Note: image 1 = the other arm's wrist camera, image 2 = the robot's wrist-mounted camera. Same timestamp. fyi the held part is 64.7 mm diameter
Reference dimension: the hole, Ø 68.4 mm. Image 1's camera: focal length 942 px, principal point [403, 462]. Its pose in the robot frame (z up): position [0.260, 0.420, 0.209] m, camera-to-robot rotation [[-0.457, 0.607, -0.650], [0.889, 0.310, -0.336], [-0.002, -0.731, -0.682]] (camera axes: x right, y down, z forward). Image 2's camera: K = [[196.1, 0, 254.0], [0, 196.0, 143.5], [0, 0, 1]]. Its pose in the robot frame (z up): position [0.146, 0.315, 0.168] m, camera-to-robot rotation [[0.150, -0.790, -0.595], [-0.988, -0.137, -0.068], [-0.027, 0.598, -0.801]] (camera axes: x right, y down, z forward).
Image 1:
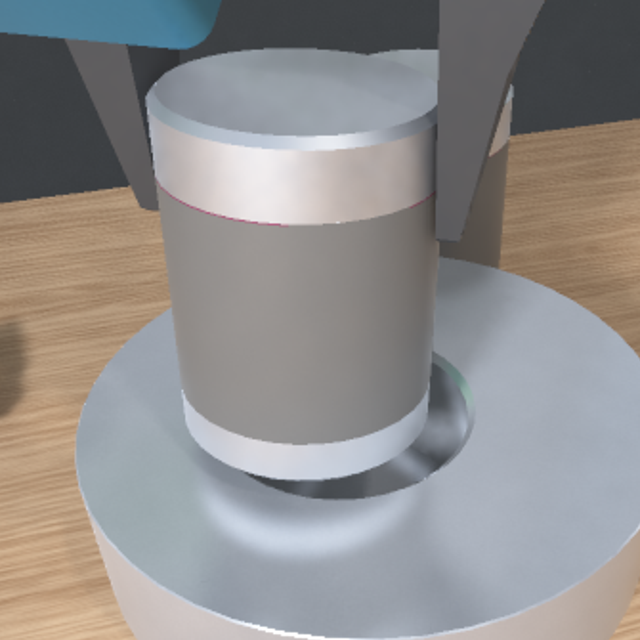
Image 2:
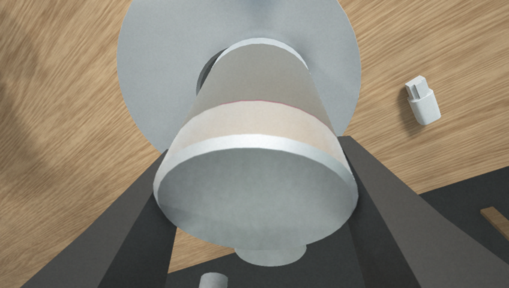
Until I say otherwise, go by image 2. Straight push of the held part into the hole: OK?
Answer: No. Tilt the held part's tail end 5° toward the viewer, pivoting on its leading end. Move the held part 0.66 cm to the left and 0.92 cm away from the viewer. Then push it straight in.
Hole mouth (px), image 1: [345, 407]
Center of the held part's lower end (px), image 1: [307, 409]
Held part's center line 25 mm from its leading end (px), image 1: [305, 328]
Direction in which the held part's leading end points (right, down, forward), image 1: [-0.04, 0.79, 0.62]
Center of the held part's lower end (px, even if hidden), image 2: [259, 92]
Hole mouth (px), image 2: [248, 102]
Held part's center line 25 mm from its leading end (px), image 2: [258, 113]
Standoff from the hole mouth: 0.41 cm
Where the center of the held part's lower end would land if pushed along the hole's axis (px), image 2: [259, 89]
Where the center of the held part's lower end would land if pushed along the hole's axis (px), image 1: [308, 421]
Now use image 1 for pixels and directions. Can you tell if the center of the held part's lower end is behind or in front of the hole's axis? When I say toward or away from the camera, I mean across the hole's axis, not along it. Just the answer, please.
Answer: In front
